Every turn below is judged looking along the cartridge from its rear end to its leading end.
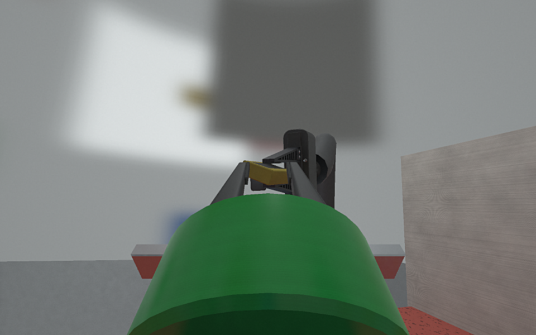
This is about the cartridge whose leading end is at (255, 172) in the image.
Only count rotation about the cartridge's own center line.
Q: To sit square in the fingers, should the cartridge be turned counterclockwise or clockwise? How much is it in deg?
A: clockwise, 18.9 degrees

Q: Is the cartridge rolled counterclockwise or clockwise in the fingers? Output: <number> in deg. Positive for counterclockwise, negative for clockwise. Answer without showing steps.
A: 18.9
